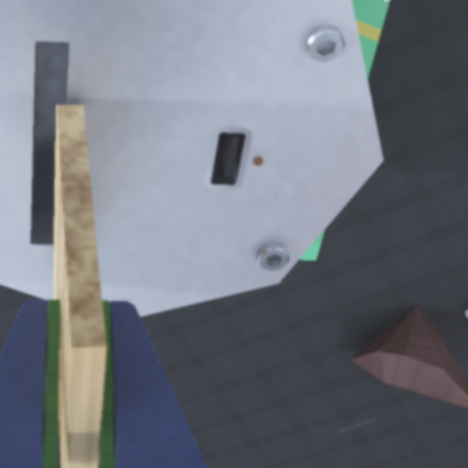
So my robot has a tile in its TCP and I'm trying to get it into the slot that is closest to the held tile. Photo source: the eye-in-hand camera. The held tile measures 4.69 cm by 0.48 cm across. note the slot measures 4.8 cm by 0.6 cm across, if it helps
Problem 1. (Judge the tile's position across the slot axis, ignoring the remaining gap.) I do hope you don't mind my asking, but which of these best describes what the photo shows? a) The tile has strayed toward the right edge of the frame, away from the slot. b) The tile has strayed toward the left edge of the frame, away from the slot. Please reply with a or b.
a
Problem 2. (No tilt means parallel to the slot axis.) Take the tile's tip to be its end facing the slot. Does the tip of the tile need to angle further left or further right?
Further right
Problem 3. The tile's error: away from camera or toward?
Away from the camera.
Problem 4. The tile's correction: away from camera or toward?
Toward the camera.
